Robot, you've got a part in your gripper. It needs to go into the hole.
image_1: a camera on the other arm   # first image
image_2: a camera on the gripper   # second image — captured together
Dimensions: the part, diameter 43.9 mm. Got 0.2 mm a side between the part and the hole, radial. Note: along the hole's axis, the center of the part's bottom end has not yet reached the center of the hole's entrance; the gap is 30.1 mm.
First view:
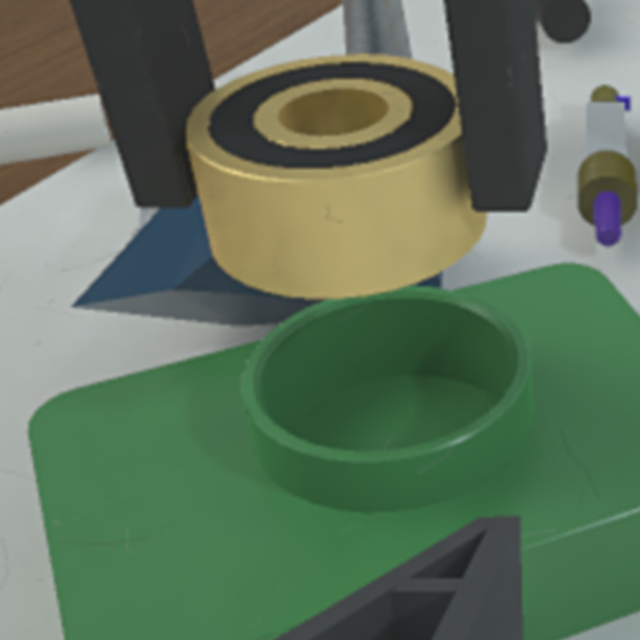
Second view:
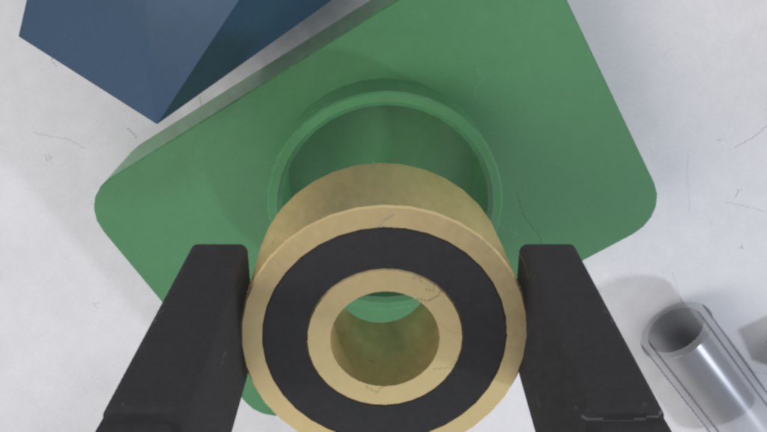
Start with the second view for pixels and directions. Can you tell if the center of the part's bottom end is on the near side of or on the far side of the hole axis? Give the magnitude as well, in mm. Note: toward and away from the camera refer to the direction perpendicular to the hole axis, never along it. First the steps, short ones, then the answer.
The second view: leading end at (381, 281), hole at (385, 207)
The first view: leading end at (350, 223), hole at (387, 364)
Let g be the gap along the axis, d the offset away from the second view's camera, and s the offset to the right in the second view
s ≈ -2.2 mm
In the second view it looks 12.9 mm out along the axis: 0.38 g + 0.92 d + 0.02 s = 12.9
In the first view it looks 23.5 mm out along the axis: 0.8 g - 0.58 d - 0.14 s = 23.5
Solving: g = 30.2 mm, d = 1.6 mm
Answer: Far side, 1.6 mm
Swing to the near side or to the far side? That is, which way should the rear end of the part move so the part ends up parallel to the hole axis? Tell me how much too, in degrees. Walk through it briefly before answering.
Leading end at (381, 281)
10 mm back along its center line: (383, 309)
If it were straight, that would be at (383, 310)
The difference has a component of 1.0 px to the near side
At about 5.3 px/mm, that's 1.0 / 5.3 = 0.2 mm
Its rear end leans asin(0.2 / 10) = 1° that way, so its leading end points to the far side
Answer: Far side, 1 deg
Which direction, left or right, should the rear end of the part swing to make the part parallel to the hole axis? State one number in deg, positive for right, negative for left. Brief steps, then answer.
Leading end at (381, 281)
10 mm back along its center line: (383, 309)
If it were straight, that would be at (383, 310)
The difference has a component of 0.3 px left
At about 6.08 px/mm, that's 0.3 / 6.08 = 0.0 mm
Its rear end leans asin(0.0 / 10) = 0° that way
Answer: 0
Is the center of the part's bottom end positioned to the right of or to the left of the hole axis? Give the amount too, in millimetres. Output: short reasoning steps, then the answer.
Leading end at (381, 281), hole at (385, 207)
Gap along the axis ≈ 30.1 mm
Pushed straight in, it lands at (376, 215)
Its miss has a component of 10.2 px left
Scale that way ≈ 4.67 px/mm
Offset = 10.2 / 4.67 = 2.2 mm
Answer: Left, 2.2 mm
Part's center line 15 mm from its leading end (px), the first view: (337, 139)
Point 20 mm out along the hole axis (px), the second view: (390, 247)
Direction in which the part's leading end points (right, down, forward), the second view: [-0.03, -0.37, 0.93]
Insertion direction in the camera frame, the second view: [-0.04, -0.39, 0.92]
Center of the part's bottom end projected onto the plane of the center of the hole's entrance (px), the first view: (373, 370)
